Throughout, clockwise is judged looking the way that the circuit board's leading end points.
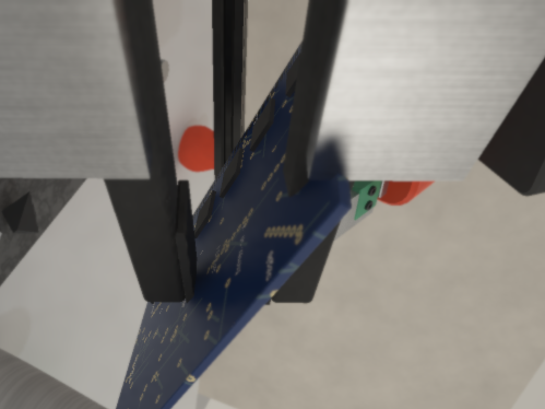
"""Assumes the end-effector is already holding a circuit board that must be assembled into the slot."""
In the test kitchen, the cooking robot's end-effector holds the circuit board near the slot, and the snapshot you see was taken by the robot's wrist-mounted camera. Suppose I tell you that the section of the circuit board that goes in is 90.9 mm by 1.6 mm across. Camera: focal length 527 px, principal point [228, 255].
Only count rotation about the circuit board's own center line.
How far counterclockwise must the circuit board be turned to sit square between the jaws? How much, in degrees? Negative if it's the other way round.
+28
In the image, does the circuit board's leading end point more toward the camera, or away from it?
away
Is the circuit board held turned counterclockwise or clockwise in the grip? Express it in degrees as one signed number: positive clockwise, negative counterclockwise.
+28
